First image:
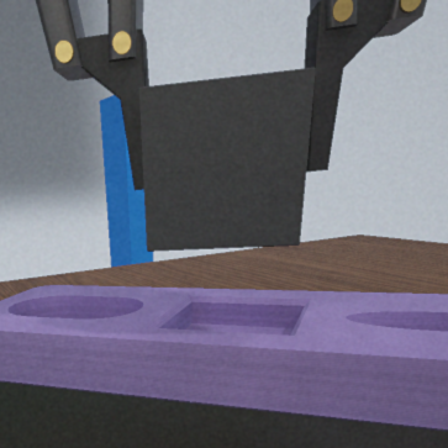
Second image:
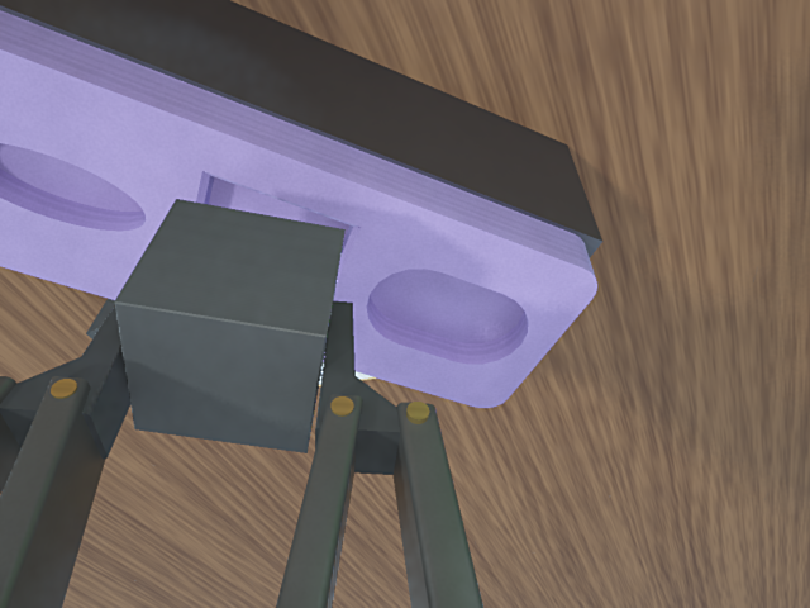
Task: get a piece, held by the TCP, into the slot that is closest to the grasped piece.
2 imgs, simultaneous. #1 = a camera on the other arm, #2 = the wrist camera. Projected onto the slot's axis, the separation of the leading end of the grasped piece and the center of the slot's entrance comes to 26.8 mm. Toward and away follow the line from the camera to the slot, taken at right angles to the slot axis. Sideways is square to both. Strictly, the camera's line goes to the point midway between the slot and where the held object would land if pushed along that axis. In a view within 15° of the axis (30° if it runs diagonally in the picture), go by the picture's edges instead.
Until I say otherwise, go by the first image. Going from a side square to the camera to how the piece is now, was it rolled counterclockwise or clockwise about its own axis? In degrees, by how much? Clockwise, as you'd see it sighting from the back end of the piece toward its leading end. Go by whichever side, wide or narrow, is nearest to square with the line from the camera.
clockwise, 2 degrees
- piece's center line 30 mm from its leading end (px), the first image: (227, 123)
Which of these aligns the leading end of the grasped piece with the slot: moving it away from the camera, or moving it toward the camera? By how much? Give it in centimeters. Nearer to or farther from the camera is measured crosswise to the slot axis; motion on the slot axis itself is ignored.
away, 1.5 cm
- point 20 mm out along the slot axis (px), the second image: (250, 301)
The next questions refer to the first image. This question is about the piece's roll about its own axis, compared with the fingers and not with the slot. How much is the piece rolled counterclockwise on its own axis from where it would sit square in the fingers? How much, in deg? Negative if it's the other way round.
-6
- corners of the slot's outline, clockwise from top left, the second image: (208, 178), (352, 230), (311, 325), (185, 286)
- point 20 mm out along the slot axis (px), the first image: (235, 253)
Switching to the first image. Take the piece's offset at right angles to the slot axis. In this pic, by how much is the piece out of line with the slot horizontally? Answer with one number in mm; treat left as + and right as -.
+4 mm
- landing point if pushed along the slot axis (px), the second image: (278, 221)
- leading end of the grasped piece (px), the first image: (224, 238)
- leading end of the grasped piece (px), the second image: (259, 277)
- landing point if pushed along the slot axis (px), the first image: (221, 324)
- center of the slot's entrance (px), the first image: (233, 312)
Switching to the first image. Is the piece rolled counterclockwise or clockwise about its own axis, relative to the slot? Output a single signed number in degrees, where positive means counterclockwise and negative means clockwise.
11
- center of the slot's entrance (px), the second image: (265, 259)
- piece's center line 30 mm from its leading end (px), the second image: (231, 359)
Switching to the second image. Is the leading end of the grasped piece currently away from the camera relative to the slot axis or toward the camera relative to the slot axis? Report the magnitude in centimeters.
toward, 1.6 cm
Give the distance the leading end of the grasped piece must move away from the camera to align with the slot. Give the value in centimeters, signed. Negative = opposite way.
1.6
